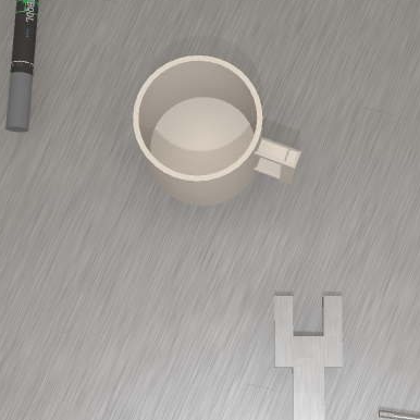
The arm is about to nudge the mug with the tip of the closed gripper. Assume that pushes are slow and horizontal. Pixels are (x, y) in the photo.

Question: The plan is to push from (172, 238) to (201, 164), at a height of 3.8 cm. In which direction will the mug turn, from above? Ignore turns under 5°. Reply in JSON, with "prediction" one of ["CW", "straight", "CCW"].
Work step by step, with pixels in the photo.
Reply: In the photo, it goes mostly up.
The center of mass is at (209, 139).
The push's line passes through the center of mass.
Pushing up, through the center of mass, slides it with almost no turn.
Answer: {"prediction": "straight"}
